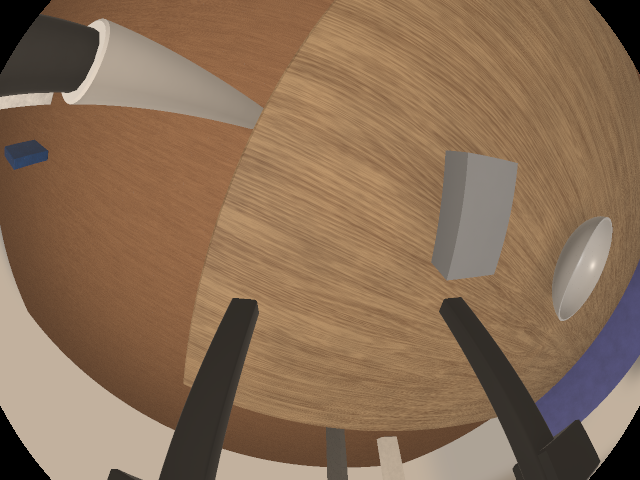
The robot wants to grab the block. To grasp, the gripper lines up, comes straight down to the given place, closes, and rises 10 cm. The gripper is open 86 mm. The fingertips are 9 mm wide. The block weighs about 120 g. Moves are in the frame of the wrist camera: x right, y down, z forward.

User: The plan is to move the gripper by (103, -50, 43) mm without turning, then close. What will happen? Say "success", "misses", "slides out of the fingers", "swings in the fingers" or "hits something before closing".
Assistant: success

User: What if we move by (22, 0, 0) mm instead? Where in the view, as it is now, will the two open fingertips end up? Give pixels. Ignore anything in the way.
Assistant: (308, 307) and (473, 299)

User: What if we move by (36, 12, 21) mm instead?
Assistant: (335, 317) and (467, 308)

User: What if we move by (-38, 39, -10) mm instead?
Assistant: (188, 376) and (364, 391)

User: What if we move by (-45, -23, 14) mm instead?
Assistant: (188, 252) and (348, 257)

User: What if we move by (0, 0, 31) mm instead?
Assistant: (272, 290) and (415, 291)

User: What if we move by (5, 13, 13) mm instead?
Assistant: (276, 322) and (434, 319)

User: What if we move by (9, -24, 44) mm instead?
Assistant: (290, 248) and (420, 251)
